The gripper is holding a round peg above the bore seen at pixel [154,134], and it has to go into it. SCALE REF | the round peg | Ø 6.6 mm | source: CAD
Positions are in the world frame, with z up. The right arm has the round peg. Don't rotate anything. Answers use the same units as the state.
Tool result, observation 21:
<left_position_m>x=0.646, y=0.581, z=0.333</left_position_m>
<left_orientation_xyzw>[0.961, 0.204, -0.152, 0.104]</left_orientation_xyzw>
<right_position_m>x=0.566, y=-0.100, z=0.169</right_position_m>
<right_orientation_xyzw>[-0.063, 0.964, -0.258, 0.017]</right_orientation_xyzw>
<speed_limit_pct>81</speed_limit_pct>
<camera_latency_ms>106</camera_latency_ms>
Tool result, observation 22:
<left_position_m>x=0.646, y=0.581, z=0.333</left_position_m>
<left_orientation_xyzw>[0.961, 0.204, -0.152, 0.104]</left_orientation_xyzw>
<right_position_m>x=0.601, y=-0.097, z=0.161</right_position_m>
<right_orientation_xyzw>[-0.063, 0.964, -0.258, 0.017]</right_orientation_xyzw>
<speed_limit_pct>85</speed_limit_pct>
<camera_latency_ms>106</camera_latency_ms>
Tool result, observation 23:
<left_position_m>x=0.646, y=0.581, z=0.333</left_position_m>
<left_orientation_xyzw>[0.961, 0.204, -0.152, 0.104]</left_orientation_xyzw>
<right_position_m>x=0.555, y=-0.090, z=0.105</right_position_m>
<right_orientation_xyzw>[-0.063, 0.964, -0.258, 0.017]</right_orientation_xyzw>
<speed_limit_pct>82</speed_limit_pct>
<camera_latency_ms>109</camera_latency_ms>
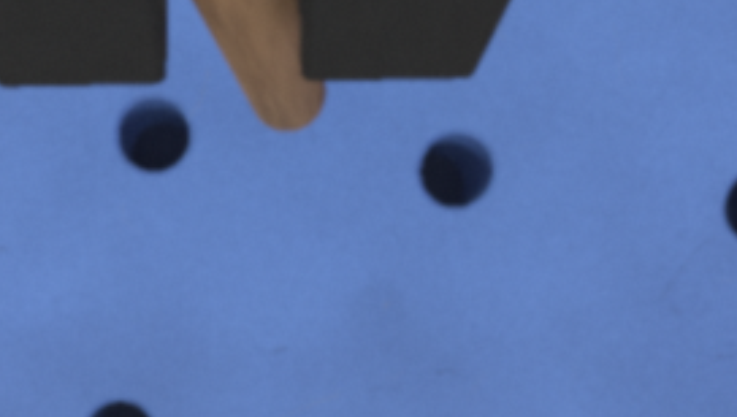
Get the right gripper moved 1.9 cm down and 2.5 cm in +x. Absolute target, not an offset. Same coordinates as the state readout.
x=0.580, y=-0.090, z=0.086
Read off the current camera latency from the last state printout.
109 ms
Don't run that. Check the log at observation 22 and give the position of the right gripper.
x=0.601, y=-0.097, z=0.161
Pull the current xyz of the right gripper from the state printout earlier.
x=0.555, y=-0.090, z=0.105
